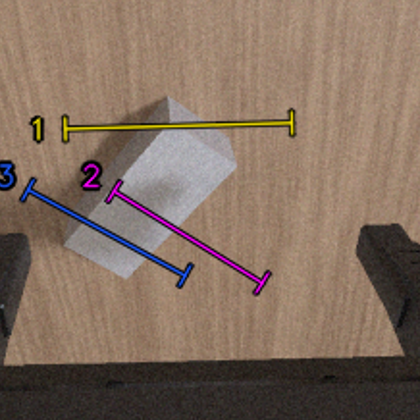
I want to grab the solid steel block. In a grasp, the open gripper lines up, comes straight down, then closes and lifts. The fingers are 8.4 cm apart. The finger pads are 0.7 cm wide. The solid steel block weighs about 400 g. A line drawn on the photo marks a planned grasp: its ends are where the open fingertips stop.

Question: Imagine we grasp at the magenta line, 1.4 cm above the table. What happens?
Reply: A finger hits the solid steel block on the way in.
